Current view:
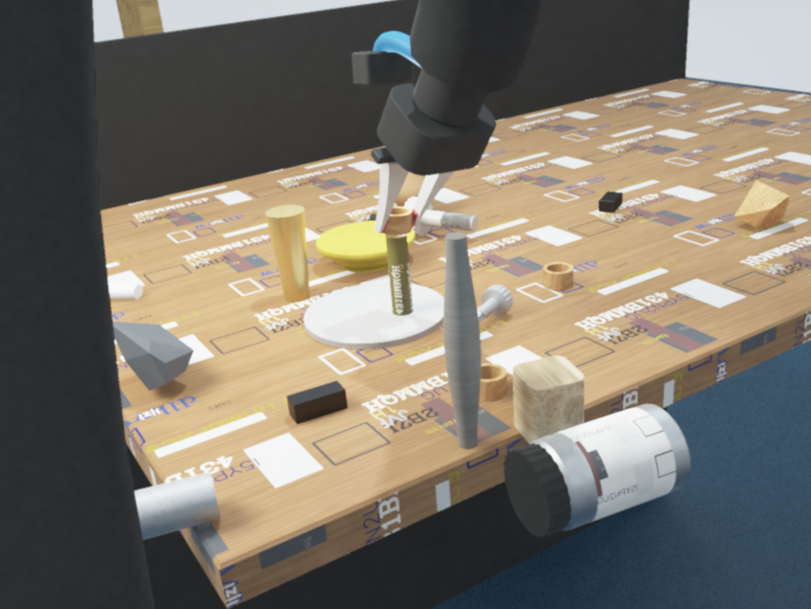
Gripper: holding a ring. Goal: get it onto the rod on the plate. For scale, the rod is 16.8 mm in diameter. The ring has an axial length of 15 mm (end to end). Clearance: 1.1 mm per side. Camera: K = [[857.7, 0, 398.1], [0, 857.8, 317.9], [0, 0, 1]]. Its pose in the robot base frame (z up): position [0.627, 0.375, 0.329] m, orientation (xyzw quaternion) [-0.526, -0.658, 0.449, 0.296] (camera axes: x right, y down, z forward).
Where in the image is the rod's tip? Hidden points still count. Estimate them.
(396, 234)
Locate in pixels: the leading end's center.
(395, 230)
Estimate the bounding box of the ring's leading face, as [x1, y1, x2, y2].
[379, 225, 411, 235]
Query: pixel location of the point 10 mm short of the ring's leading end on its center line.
(395, 217)
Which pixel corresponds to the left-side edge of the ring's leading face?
(379, 230)
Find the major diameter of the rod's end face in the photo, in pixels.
22
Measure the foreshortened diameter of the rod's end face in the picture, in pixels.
7
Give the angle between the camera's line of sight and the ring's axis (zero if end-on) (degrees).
72
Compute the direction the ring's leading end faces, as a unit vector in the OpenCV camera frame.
[-0.01, 0.92, 0.40]
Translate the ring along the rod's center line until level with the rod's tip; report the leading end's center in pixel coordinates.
(395, 234)
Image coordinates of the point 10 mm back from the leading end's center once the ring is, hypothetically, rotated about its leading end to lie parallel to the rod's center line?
(394, 217)
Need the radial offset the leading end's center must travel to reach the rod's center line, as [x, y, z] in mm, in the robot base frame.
[0.6, 0.4, 0.0]
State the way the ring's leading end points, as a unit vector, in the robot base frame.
[0.05, -0.08, -1.00]
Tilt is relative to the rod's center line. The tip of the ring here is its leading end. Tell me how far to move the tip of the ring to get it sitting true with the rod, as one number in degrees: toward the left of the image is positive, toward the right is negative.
-5°
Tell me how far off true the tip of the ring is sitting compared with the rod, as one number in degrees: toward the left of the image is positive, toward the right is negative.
5°
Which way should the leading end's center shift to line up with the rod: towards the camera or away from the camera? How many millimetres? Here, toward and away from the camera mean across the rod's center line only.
Unclear from this view: somewhere between 9.0 mm towards and 1.0 mm away. I'd look again from closer, or from another side.
